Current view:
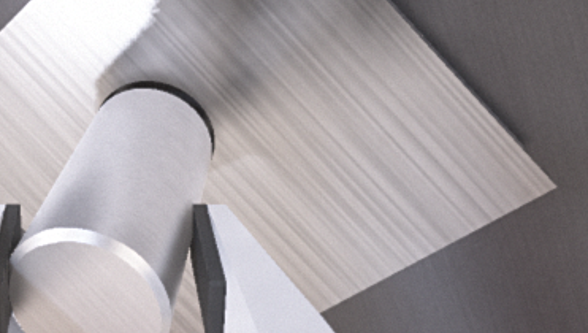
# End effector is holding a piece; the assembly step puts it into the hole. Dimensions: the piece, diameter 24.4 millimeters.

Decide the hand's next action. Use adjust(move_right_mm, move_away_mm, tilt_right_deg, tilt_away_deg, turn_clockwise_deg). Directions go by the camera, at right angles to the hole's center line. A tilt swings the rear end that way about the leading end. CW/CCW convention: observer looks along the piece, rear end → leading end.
adjust(0.0, 0.1, 0, 0, 0)

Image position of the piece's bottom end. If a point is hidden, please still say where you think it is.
(151, 141)

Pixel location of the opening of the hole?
(153, 136)

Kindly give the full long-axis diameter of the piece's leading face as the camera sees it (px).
112 px

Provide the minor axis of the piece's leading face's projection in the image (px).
94 px

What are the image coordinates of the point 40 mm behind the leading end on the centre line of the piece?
(95, 276)

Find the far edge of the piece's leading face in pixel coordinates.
(134, 184)

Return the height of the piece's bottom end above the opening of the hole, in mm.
2.3 mm

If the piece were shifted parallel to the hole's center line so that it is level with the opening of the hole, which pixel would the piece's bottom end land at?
(153, 136)

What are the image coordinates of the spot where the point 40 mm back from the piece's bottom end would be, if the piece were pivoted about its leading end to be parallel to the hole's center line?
(96, 278)

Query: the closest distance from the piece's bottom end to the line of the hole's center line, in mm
0.1 mm
